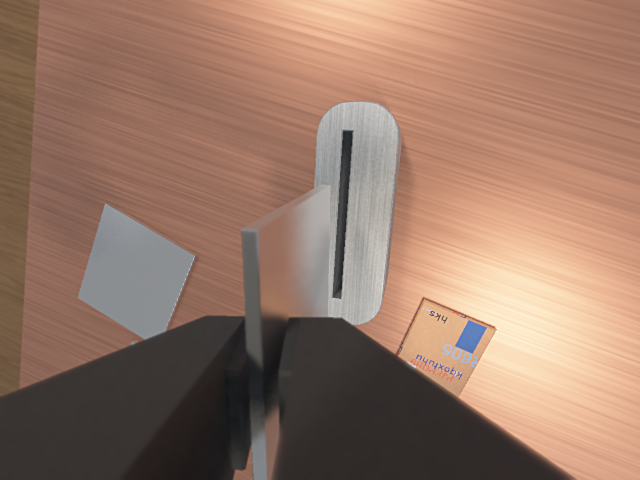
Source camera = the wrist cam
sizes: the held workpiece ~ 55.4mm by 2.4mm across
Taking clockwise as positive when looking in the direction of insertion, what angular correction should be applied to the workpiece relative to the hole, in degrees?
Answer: 2°

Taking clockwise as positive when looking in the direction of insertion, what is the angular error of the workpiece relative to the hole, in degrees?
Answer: -2°

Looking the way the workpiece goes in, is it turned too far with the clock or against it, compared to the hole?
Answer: Against it

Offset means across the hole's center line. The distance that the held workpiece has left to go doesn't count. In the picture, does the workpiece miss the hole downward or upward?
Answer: It misses downward in the picture.

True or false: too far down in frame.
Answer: True

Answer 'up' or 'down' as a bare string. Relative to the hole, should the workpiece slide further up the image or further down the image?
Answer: up

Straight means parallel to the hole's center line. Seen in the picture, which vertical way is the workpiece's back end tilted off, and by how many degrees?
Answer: Down, 2°
